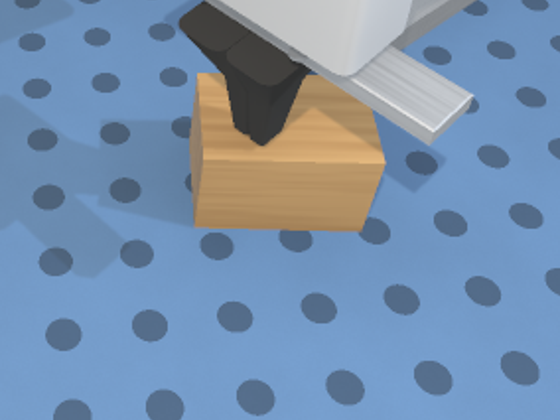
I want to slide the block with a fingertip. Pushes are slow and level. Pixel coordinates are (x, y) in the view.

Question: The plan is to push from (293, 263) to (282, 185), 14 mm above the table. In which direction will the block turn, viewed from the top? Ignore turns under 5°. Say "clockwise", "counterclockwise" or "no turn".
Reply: no turn
